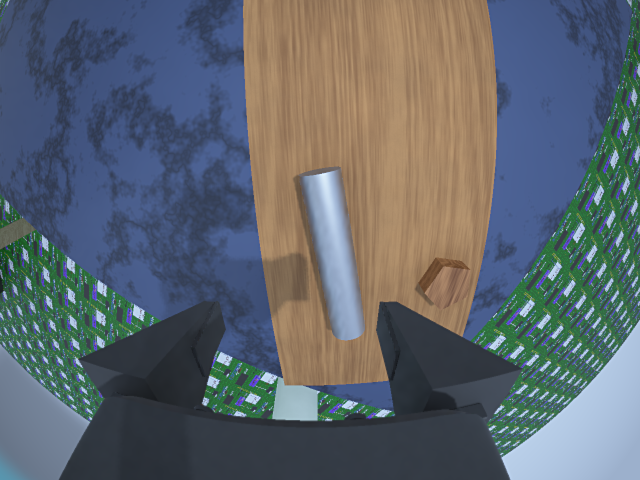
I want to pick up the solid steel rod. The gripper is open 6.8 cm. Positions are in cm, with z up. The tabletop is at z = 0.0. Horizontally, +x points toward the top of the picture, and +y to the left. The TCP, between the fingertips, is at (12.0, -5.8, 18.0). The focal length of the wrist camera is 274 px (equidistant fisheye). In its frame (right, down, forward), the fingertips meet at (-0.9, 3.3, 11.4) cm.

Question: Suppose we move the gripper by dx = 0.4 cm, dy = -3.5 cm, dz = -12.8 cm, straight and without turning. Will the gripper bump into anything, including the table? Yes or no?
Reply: No
